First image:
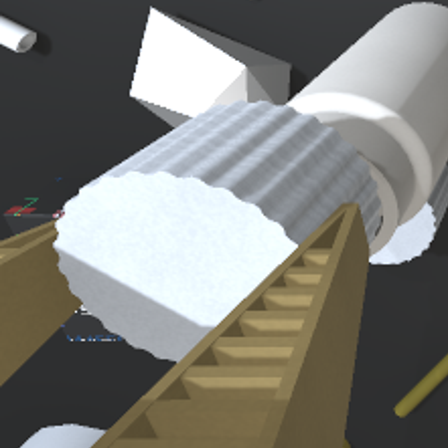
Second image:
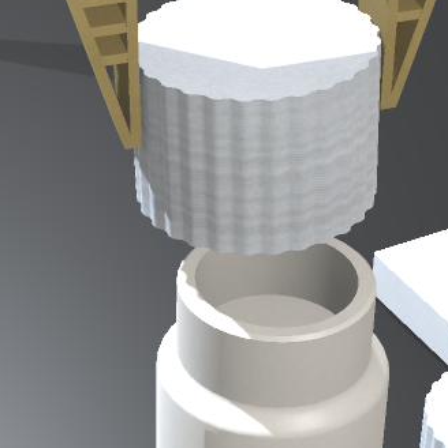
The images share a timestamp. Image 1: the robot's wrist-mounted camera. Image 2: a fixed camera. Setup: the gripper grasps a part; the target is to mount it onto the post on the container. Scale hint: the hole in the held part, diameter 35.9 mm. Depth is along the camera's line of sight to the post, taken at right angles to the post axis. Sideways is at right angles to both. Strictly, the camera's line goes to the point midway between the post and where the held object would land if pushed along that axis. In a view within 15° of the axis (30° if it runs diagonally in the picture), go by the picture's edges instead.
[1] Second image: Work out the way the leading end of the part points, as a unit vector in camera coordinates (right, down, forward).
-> [0.07, 0.83, 0.55]

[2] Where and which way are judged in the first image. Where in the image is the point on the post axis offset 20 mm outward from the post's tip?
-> (280, 258)

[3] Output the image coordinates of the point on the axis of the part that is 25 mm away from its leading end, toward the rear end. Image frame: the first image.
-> (205, 265)

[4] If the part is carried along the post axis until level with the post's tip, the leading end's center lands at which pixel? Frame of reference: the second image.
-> (253, 244)

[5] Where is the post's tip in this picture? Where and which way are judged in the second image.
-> (276, 277)

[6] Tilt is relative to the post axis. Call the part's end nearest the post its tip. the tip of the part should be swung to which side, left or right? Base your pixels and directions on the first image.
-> left

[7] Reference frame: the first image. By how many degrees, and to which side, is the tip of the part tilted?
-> 3° to the right

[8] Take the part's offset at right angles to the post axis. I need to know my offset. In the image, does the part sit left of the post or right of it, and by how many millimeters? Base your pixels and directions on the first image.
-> Left of it, 8.1 mm

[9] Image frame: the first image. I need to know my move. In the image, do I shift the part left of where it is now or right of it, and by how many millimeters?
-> Right of it, 8.1 mm

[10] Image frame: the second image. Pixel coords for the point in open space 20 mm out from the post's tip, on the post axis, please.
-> (280, 180)

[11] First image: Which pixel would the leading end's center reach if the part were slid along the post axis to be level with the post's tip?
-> (303, 165)

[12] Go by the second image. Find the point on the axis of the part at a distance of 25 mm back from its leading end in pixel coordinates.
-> (253, 61)

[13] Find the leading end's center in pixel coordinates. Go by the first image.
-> (278, 193)

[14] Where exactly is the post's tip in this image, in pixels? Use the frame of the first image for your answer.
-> (320, 206)

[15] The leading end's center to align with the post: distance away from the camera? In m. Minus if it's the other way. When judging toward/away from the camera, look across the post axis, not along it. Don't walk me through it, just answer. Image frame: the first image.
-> 0.0071

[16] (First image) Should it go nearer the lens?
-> No

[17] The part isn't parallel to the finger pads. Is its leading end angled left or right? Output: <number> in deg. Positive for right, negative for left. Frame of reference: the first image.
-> 0

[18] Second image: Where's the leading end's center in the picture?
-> (255, 188)
